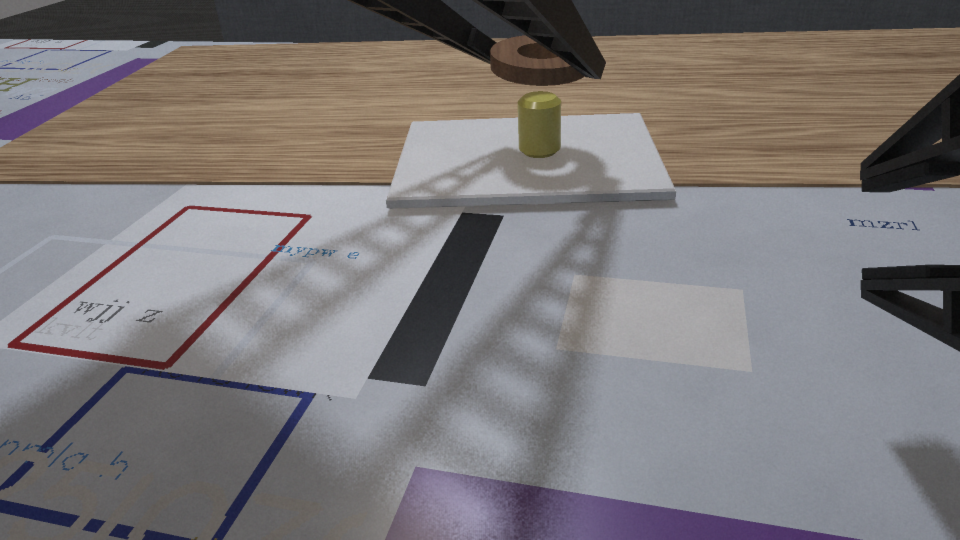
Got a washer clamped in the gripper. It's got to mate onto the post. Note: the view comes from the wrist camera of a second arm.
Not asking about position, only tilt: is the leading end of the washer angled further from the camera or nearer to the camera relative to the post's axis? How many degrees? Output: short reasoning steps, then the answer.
Leading end at (540, 67)
10 mm back along its center line: (541, 39)
If it were straight, that would be at (540, 39)
The difference has a component of 0.5 px nearer to the camera
At about 0.73 px/mm, that's 0.5 / 0.73 = 0.7 mm
Its top leans asin(0.7 / 10) = 4° that way, so its leading end points further from the camera
=> Further, 4°
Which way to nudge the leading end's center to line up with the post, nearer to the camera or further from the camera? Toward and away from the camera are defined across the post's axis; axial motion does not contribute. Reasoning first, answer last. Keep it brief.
Leading end at (540, 67), post at (539, 96)
Gap along the axis ≈ 10.2 mm
Pushed straight on, it lands at (540, 94)
Its miss has a component of 1.6 px further from the camera
Scale that way ≈ 0.89 px/mm
Offset = 1.6 / 0.89 = 1.8 mm
=> Nearer
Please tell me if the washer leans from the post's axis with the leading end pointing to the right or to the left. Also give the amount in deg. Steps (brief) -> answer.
Leading end at (540, 67)
10 mm back along its center line: (541, 39)
If it were straight, that would be at (540, 39)
The difference has a component of 1.3 px to the right
At about 2.83 px/mm, that's 1.3 / 2.83 = 0.5 mm
Its top leans asin(0.5 / 10) = 3° that way, so its leading end points to the left
=> Left, 3°
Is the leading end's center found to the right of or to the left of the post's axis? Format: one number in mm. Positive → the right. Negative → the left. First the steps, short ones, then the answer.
Leading end at (540, 67), post at (539, 96)
Gap along the axis ≈ 10.2 mm
Pushed straight on, it lands at (540, 94)
Its miss has a component of 1.2 px to the right
Scale that way ≈ 2.71 px/mm
Offset = 1.2 / 2.71 = 0.4 mm
=> 0.4
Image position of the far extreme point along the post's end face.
(539, 91)
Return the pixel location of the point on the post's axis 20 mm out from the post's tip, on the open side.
(538, 41)
